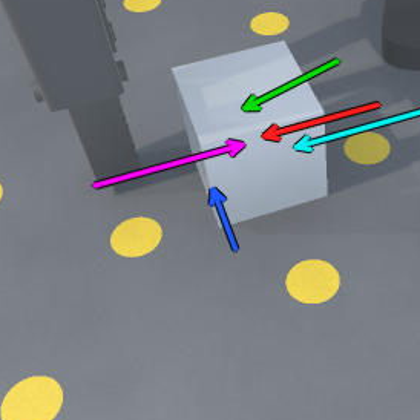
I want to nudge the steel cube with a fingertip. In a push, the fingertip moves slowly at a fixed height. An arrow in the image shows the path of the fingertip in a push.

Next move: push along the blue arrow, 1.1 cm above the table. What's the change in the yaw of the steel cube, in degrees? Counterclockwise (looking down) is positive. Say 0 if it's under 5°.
-26

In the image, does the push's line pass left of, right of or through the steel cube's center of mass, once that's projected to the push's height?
Left of it

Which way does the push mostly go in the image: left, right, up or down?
up

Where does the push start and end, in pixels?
From (235, 248) to (213, 189)
